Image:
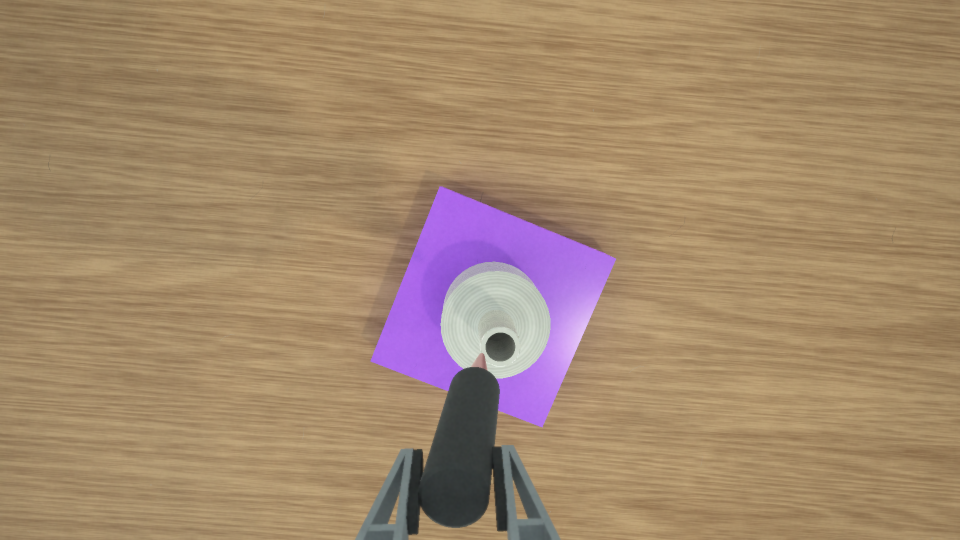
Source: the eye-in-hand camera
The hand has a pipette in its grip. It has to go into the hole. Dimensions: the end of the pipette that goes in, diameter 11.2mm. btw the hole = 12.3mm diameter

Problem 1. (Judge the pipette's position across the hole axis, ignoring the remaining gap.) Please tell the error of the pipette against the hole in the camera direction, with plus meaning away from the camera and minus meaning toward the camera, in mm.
-2 mm
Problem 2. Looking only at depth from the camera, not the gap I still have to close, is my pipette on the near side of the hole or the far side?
It's on the near side.
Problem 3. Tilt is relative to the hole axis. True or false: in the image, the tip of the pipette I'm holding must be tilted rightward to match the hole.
False
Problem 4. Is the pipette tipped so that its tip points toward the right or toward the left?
Its tip points toward the right.
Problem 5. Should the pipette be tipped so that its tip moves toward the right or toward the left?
Its tip should move toward the left.
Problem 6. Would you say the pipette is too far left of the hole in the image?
Yes
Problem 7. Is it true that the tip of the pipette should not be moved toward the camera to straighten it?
Yes
